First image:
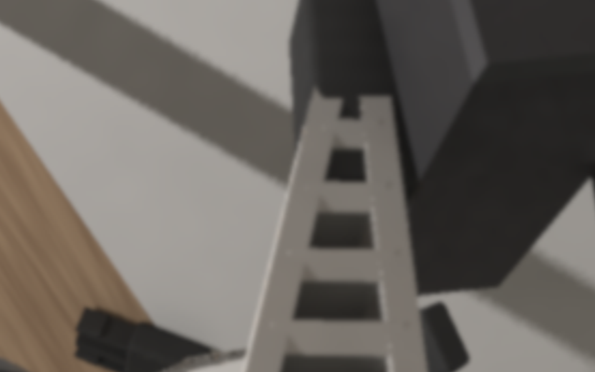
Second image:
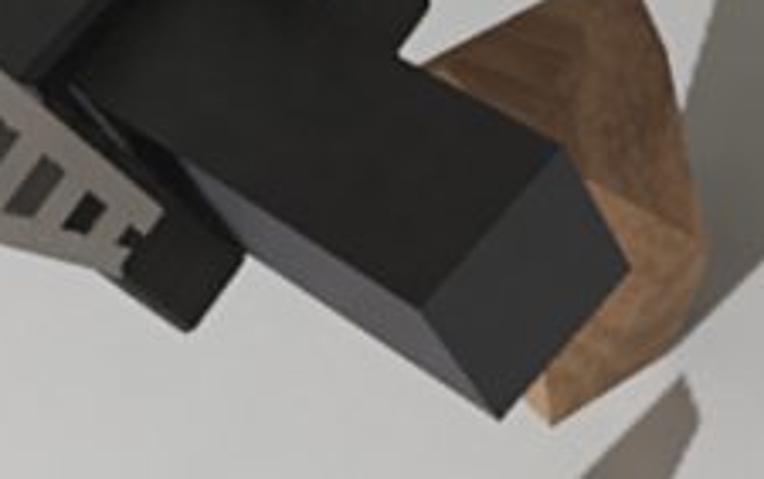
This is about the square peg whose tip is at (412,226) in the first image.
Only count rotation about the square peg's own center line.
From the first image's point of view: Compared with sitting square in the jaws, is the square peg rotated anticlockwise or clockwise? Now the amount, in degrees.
7° anticlockwise
